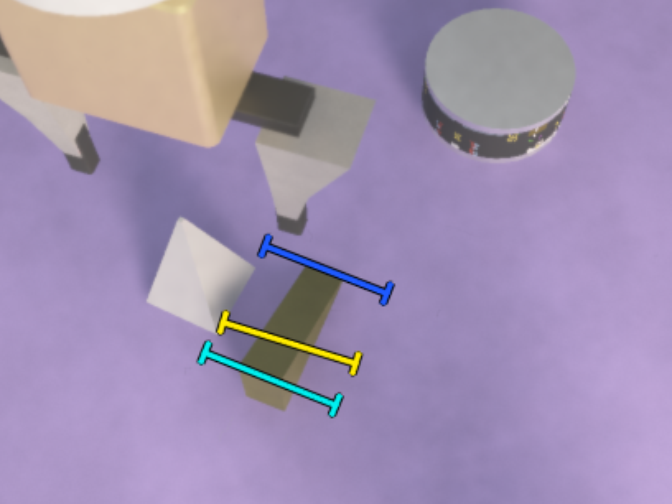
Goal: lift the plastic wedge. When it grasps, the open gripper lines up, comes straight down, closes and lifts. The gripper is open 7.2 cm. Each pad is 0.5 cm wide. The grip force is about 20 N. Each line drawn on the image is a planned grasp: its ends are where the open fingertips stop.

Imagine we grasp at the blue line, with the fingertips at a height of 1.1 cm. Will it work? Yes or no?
No
